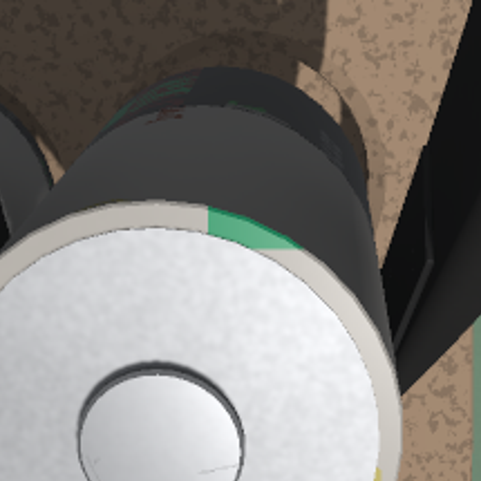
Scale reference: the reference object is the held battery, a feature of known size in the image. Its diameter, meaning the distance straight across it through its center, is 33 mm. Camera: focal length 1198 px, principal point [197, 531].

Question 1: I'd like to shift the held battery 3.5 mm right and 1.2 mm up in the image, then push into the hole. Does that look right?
Not yet. Tilt the held battery's back end 6 degrees right and 6 degrees up in the image, pivoting on its leading end. Then make that move, and guide it straight in.

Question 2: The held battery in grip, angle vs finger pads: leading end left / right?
Right
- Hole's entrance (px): [243, 185]
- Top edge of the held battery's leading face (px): [222, 65]
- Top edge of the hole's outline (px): [244, 47]
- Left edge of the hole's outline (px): [114, 185]
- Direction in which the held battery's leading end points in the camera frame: [0.09, -0.48, 0.87]
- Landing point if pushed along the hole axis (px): [216, 195]
